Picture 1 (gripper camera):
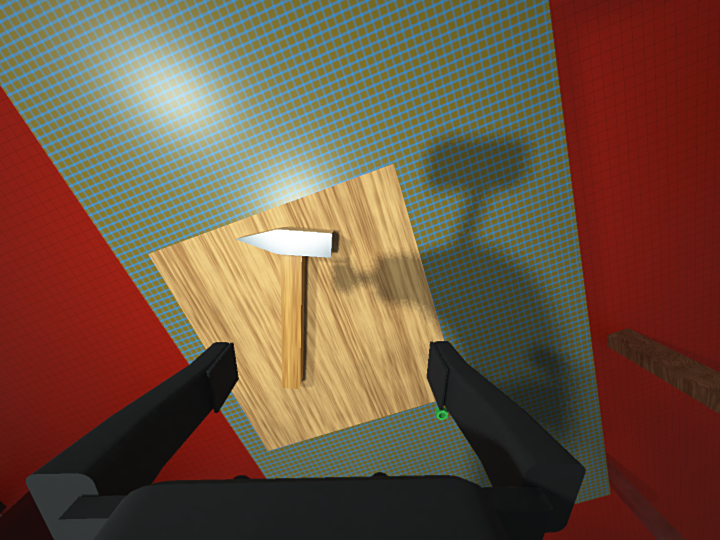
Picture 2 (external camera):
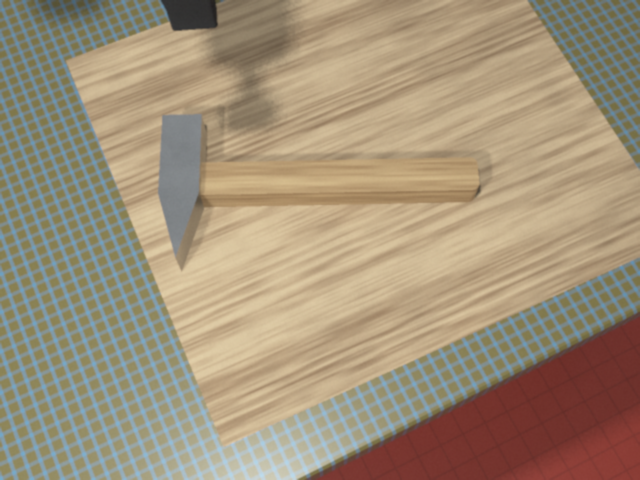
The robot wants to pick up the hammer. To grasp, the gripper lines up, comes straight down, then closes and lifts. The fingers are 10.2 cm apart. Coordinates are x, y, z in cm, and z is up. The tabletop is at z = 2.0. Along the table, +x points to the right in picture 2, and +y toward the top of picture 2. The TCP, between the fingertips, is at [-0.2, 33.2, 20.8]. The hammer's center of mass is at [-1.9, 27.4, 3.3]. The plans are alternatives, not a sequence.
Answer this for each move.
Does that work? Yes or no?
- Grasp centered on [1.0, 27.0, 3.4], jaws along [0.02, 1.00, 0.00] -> Yes
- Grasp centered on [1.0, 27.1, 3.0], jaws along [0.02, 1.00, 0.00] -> Yes
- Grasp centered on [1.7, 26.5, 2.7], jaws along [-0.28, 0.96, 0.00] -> Yes
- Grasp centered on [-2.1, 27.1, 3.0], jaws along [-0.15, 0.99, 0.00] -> Yes
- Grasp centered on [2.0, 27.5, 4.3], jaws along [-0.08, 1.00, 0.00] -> No
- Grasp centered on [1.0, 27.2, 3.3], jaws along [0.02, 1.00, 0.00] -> Yes
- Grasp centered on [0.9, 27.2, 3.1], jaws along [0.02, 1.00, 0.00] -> Yes
